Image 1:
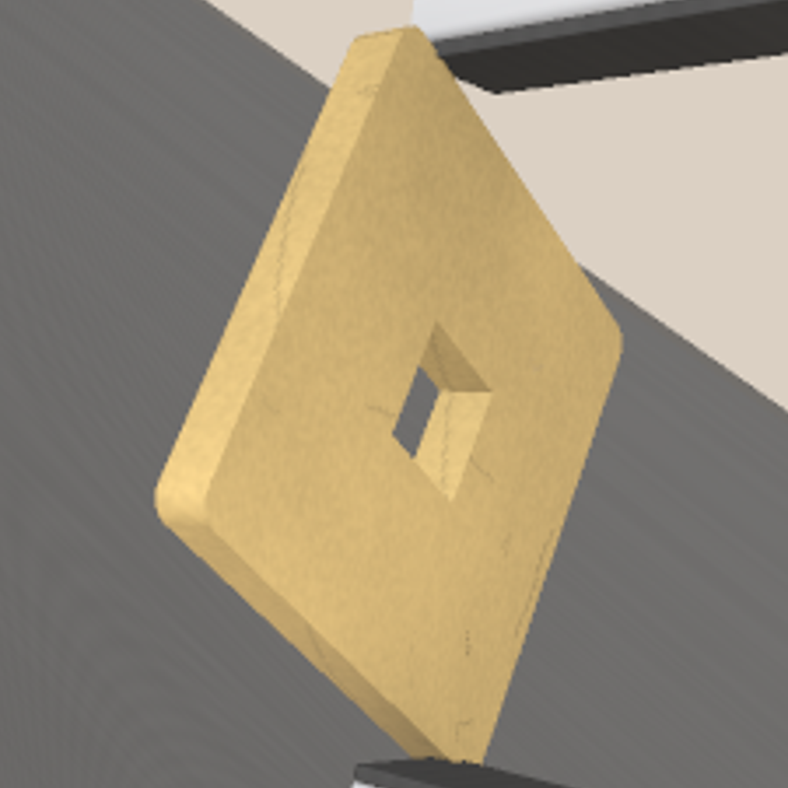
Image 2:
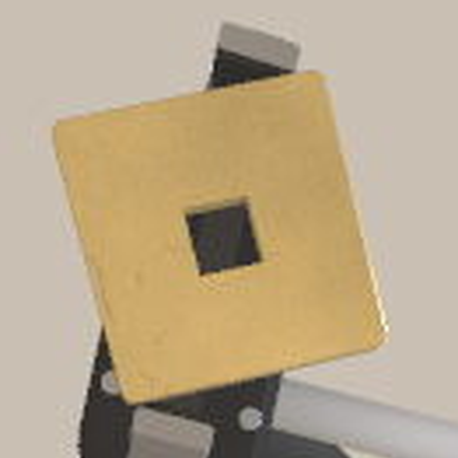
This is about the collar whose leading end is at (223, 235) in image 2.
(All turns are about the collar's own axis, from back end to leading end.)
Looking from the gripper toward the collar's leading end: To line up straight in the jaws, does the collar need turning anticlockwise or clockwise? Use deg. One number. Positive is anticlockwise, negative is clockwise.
+28
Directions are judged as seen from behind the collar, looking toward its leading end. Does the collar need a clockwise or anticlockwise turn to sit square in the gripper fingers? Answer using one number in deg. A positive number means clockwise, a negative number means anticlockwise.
-28
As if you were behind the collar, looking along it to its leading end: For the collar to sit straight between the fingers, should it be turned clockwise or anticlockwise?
anticlockwise
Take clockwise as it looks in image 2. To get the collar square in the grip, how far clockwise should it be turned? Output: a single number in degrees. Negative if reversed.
+28
